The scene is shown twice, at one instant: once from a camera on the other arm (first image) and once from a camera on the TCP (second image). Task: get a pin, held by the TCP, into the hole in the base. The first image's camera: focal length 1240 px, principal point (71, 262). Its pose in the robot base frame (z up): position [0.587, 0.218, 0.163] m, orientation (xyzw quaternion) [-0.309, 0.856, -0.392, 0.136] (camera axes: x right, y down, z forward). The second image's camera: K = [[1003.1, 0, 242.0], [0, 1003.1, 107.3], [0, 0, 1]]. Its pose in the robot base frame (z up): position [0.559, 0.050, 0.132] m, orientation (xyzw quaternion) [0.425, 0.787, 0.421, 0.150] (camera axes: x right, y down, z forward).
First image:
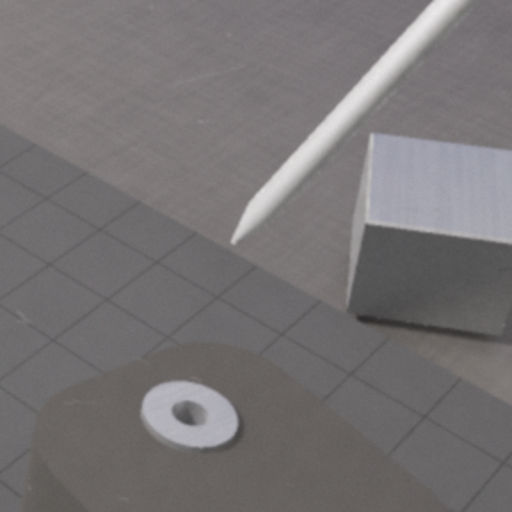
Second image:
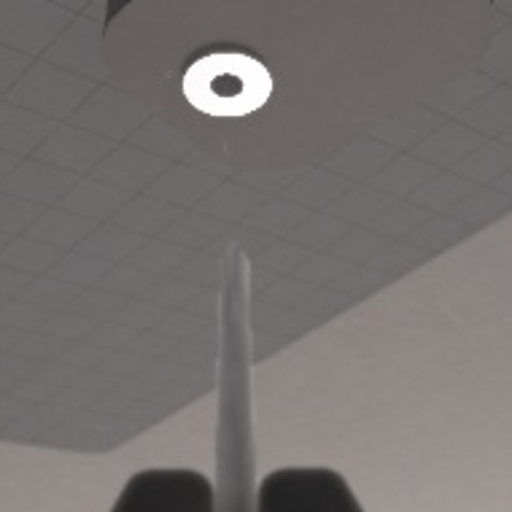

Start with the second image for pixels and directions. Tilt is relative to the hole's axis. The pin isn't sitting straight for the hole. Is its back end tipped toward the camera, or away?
Toward

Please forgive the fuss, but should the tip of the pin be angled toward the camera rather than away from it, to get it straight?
Yes

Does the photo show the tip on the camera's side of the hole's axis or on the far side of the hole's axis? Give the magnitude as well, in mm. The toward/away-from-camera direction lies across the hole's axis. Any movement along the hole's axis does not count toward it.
Far side, 0.6 mm

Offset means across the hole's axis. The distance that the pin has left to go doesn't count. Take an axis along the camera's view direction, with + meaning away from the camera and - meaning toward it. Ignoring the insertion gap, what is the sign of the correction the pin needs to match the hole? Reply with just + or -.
-
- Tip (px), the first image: (232, 243)
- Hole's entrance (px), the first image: (190, 413)
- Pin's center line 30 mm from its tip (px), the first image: (412, 49)
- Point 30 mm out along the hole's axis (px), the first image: (242, 221)
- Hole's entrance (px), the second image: (227, 85)
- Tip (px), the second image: (234, 243)
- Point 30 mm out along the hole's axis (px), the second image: (227, 257)
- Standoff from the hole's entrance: 27.3 mm
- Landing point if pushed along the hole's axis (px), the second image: (233, 88)
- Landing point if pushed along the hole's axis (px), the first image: (185, 416)
